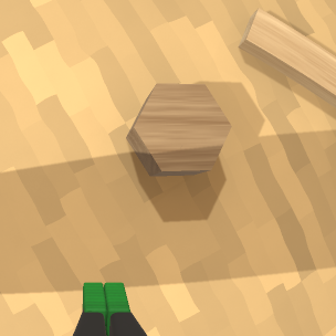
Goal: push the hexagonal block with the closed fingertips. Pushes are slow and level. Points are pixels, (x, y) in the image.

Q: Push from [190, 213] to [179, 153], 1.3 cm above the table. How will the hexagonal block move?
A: It slides along with almost no turn.
